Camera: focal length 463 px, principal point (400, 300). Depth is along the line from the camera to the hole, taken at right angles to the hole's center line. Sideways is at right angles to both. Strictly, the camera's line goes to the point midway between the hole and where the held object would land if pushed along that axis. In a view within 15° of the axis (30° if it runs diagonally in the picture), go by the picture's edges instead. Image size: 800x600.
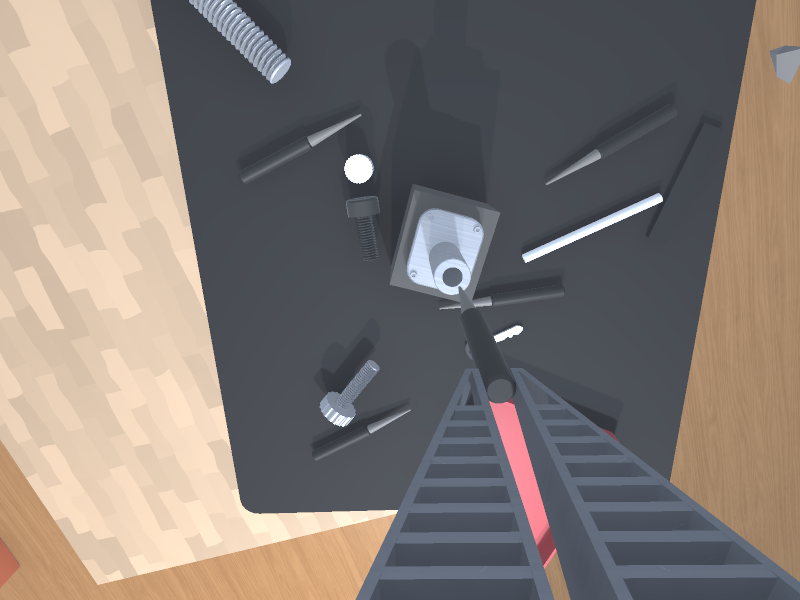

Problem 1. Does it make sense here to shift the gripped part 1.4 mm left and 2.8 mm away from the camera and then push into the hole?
Yes. It's already straight, so go ahead.
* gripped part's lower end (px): (459, 287)
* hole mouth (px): (452, 277)
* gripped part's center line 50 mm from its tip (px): (475, 328)
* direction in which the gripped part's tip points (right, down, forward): [0.00, -0.33, 0.95]
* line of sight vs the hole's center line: 17 deg
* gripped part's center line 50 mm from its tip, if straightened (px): (476, 327)
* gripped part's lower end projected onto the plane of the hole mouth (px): (453, 271)
